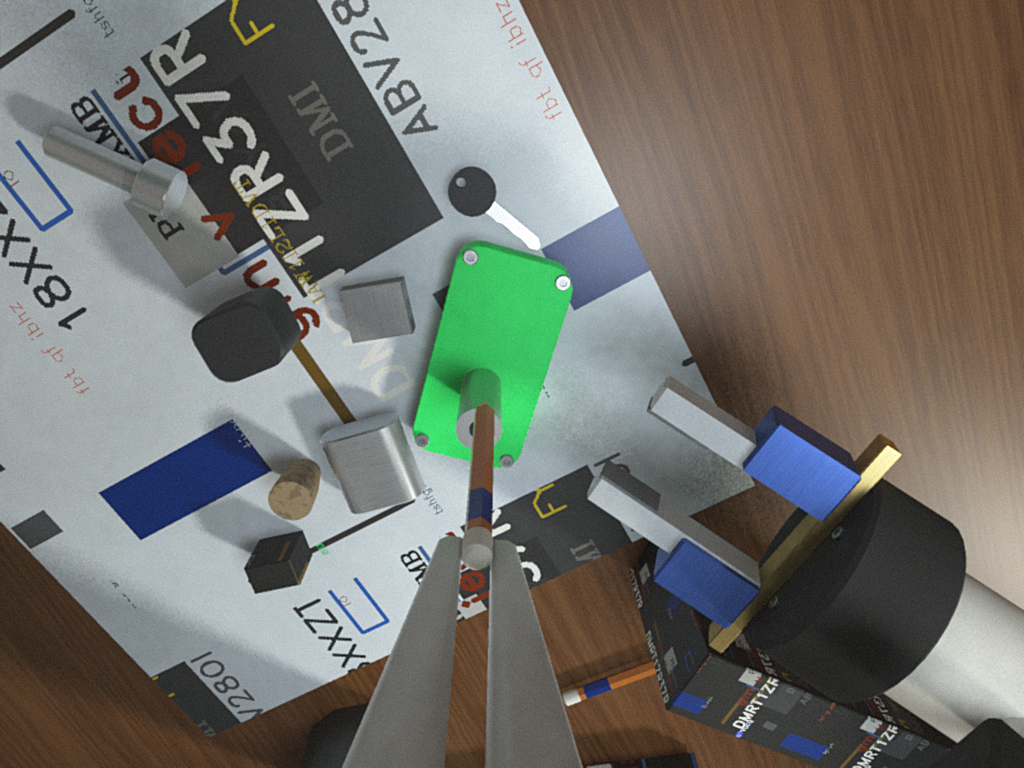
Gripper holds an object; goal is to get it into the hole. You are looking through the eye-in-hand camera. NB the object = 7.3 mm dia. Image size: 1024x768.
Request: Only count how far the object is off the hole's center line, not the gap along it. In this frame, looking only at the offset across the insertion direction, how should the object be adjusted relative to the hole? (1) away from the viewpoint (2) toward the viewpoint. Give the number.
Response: 1

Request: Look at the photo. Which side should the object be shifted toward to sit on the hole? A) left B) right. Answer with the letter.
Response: A

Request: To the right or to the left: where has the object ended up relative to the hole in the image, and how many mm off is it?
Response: To the right, 2 mm

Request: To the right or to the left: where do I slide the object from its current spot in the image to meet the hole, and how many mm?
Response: To the left, 2 mm
